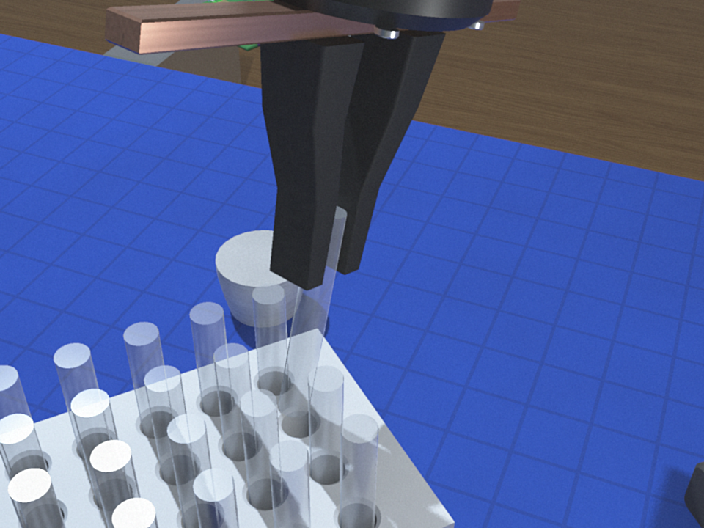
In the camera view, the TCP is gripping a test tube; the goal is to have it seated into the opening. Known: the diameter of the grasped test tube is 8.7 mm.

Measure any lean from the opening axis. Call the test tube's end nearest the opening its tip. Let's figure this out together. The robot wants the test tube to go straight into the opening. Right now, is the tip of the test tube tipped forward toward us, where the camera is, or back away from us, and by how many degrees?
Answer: Forward toward us, 12 degrees.
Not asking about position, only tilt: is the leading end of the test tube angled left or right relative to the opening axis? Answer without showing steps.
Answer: Left
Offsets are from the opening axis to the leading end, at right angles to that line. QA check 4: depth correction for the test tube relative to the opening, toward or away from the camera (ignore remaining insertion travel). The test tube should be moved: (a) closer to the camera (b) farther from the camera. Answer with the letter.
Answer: a
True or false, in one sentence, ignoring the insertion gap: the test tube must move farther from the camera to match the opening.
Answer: False, it must not move farther from the camera.
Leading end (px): (293, 409)
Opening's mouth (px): (299, 421)
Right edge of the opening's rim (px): (316, 420)
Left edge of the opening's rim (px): (281, 422)
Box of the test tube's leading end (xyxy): [279, 400, 307, 417]
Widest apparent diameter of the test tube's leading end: 28 px
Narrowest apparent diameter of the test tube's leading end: 16 px
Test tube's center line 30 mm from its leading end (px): (310, 315)
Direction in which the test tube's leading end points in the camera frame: [-0.18, 0.88, 0.43]
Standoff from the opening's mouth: 2.4 mm
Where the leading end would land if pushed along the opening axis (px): (293, 415)
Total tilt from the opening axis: 16°
